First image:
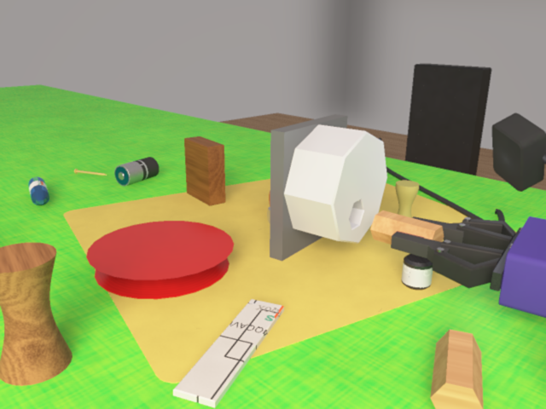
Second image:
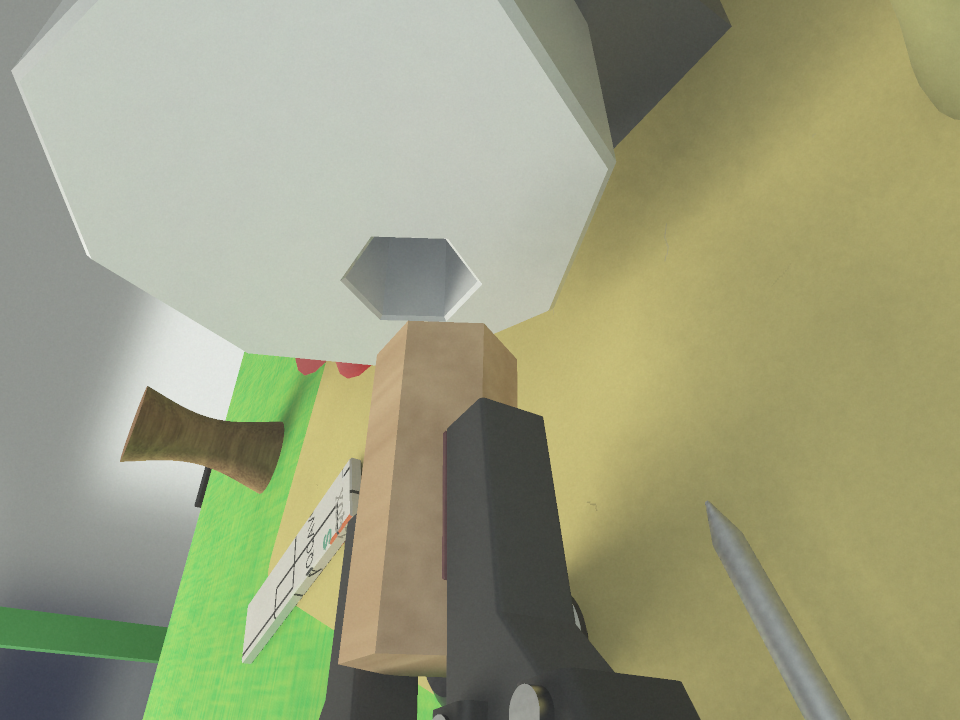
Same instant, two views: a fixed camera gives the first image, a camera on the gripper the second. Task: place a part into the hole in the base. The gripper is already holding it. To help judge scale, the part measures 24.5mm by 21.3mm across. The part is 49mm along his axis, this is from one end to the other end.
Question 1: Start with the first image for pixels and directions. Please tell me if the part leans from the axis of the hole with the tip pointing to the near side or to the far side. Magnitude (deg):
far side, 4 deg
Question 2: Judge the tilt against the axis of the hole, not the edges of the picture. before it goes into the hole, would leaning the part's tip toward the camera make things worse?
no
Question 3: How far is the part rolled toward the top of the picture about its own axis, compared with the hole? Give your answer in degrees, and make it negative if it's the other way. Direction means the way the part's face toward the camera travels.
-2
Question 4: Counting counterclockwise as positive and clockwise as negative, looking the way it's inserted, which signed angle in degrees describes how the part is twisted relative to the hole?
2°
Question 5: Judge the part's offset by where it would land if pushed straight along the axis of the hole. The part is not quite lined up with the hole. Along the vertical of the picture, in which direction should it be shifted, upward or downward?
Upward
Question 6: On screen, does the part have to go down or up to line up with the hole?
Up
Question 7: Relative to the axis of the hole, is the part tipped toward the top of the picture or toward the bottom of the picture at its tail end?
down
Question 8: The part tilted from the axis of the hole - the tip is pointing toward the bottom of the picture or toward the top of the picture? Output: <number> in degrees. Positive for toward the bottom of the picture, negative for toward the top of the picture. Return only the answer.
-2
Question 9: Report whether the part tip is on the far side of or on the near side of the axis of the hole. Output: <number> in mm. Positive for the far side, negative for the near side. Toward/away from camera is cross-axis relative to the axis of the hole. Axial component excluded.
5.8
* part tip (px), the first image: (378, 224)
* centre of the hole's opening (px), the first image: (356, 214)
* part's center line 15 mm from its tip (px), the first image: (395, 229)
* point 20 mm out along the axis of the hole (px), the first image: (379, 219)
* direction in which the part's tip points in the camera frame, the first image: [-0.76, -0.23, 0.61]
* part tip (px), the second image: (447, 357)
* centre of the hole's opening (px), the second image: (411, 282)
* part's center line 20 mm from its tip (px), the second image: (440, 463)
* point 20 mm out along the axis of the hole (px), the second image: (405, 368)
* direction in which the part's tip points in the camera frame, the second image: [0.02, -0.84, 0.54]
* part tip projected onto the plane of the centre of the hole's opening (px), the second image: (448, 282)
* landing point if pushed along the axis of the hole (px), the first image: (358, 219)
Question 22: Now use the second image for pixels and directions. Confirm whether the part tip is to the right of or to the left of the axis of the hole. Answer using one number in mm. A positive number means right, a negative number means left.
7.1
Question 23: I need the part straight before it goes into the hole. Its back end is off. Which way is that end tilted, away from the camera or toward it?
Away from the camera.
